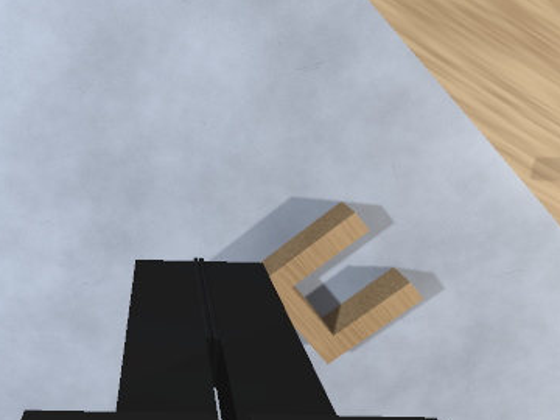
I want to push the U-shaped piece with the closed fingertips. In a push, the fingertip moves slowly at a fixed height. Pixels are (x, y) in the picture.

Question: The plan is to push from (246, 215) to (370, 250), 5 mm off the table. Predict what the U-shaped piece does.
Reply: It slides, and turns clockwise by about 40° (seen from above).
